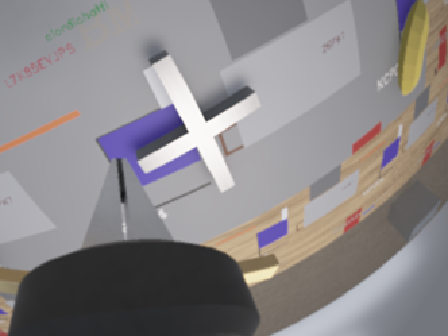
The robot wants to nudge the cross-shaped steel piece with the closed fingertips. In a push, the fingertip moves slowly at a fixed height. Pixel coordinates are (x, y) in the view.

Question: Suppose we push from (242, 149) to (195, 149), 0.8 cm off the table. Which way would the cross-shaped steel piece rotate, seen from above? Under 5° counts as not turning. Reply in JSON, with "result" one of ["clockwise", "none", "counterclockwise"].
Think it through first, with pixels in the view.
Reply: In the view, it goes mostly left.
The center of mass is at (198, 129).
The push's line passes below the center of mass.
Pushing left, below the center of mass, turns it clockwise.
Answer: {"result": "clockwise"}
